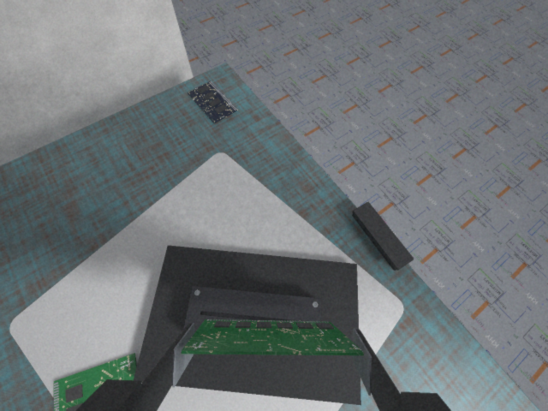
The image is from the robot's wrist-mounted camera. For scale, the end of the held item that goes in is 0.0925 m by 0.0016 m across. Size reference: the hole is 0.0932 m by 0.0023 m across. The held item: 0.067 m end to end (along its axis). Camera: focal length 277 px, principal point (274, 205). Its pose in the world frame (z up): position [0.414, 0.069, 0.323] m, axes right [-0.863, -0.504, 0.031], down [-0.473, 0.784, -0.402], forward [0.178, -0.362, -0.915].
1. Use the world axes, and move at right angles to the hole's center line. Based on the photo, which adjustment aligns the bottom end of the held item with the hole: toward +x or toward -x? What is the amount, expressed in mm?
+x, 9.3 mm

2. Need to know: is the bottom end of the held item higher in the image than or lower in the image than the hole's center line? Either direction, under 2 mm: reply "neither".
Lower

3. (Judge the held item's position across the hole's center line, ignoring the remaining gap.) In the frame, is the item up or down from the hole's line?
It's down from the line in the frame.

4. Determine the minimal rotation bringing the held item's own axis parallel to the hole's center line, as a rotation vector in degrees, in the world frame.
[11, 9, 0]

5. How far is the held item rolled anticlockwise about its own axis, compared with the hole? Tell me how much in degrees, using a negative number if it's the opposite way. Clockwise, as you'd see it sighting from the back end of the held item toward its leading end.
4

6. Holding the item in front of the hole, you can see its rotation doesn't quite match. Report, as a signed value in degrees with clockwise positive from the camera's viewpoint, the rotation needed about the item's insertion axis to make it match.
+4 degrees

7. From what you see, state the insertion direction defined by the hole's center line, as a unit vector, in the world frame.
[0.00, 0.00, -1.00]

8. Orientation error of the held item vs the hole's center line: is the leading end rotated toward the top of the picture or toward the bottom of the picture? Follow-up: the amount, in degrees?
Up, 14°

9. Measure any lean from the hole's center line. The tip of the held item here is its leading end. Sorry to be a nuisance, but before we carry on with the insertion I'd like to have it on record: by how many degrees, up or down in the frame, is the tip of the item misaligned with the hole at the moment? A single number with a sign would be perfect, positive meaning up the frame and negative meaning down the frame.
+14°

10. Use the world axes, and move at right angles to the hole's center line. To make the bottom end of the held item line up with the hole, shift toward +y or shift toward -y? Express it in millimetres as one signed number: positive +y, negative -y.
2.3

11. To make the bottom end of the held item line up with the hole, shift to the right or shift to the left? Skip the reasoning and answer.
Left

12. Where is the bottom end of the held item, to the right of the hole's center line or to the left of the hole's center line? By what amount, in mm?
Right, 9.2 mm

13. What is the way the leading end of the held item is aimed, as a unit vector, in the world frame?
[0.15, -0.19, -0.97]

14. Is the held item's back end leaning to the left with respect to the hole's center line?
No
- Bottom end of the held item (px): (268, 321)
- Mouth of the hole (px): (256, 318)
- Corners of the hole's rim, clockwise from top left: (202, 311), (311, 322), (311, 325), (202, 314)
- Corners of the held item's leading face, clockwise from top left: (208, 319), (326, 321), (326, 323), (208, 321)
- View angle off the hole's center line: 2°
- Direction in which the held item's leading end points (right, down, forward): [-0.07, 0.17, 0.98]
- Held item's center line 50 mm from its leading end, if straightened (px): (269, 319)
